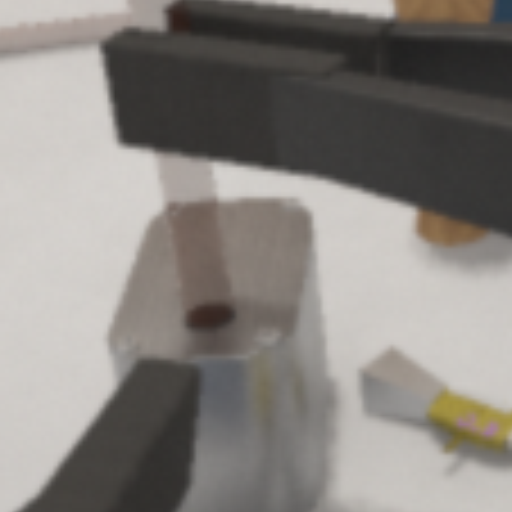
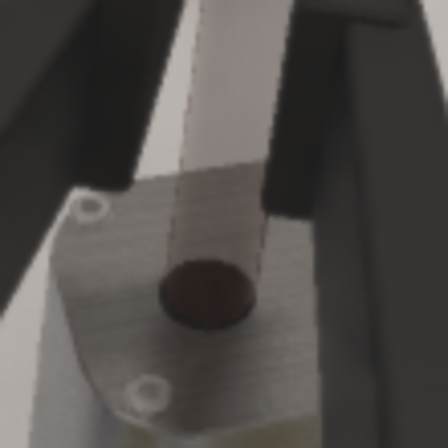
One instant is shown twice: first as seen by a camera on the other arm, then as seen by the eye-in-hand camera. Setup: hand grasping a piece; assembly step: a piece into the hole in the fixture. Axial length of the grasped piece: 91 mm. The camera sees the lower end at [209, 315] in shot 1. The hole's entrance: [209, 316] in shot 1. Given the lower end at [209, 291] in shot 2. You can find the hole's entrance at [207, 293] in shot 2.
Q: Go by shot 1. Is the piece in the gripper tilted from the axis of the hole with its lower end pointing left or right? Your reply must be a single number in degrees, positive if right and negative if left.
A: 0
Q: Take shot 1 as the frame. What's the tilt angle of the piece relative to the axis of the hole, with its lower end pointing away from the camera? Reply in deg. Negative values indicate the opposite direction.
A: 0
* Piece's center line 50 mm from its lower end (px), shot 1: [172, 96]
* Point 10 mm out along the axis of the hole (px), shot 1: [203, 275]
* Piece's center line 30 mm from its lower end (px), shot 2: [242, 61]
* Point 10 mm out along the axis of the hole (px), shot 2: [218, 219]
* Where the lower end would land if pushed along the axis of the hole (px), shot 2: [209, 293]
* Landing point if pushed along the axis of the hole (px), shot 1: [209, 315]
